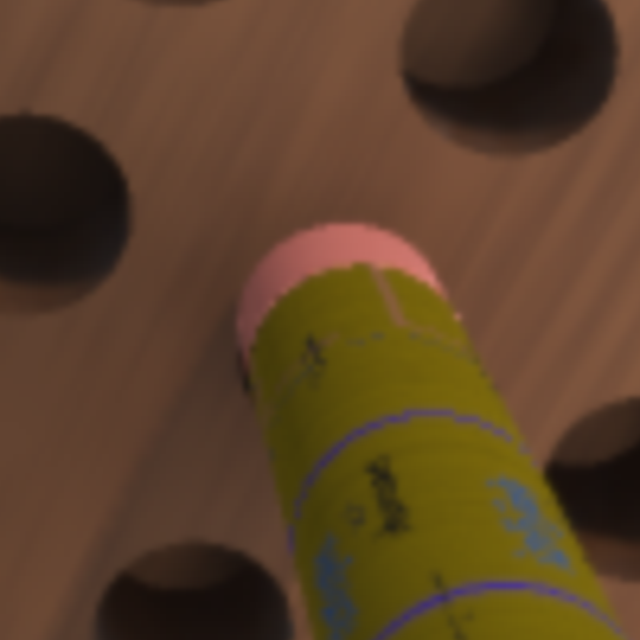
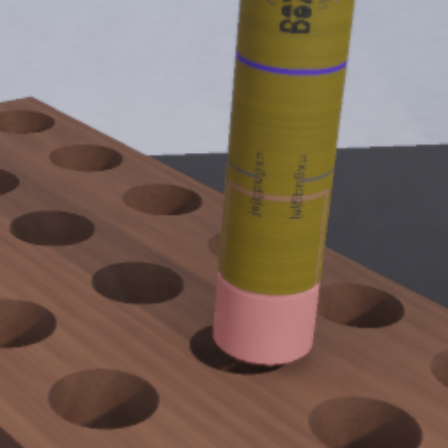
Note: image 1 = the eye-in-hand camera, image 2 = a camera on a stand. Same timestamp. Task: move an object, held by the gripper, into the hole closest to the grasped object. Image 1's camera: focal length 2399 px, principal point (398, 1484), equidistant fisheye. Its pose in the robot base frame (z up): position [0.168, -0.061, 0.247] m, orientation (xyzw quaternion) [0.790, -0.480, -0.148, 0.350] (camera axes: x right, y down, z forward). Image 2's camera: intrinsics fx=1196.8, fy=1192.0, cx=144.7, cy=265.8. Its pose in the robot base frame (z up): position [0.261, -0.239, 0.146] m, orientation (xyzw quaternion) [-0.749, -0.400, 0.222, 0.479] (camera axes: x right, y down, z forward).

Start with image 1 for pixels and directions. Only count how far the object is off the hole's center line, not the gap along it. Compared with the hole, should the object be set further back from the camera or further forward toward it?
Further back
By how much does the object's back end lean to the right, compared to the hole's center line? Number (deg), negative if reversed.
1
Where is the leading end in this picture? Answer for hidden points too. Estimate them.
(340, 317)
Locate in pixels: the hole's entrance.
(343, 351)
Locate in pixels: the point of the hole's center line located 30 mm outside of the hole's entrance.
(374, 460)
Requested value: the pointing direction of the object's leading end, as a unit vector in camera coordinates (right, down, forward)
[-0.13, -0.69, 0.71]
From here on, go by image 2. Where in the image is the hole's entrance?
(240, 347)
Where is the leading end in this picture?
(262, 341)
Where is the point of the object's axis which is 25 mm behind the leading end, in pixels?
(274, 219)
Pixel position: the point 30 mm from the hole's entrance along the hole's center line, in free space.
(255, 199)
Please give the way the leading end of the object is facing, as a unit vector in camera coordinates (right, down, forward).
[-0.04, 0.88, 0.46]
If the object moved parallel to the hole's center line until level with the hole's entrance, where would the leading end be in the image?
(261, 352)
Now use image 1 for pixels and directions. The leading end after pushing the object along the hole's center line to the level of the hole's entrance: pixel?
(338, 310)
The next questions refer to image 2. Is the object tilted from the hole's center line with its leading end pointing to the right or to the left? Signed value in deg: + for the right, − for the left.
0
